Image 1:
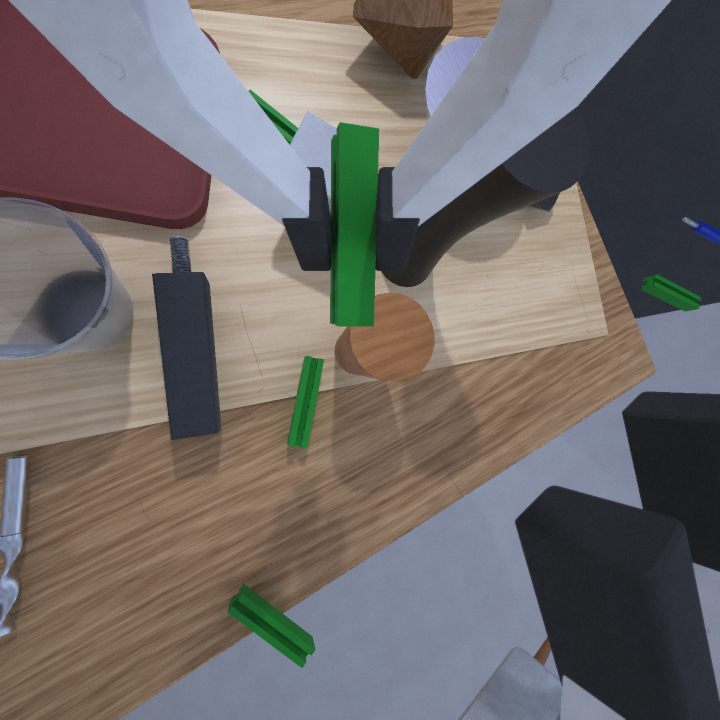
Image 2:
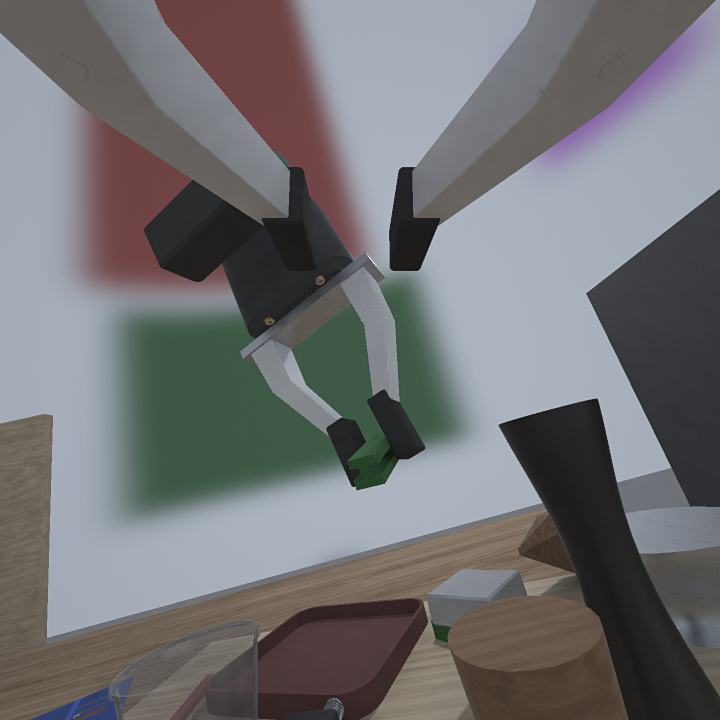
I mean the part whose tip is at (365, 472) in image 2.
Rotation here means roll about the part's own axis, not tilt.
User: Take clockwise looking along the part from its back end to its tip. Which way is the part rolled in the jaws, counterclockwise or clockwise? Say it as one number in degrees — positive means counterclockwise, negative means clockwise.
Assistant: 16

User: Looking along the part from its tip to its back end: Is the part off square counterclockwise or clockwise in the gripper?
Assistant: Clockwise

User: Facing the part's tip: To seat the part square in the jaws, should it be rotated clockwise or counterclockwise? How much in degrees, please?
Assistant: Counterclockwise, 16°
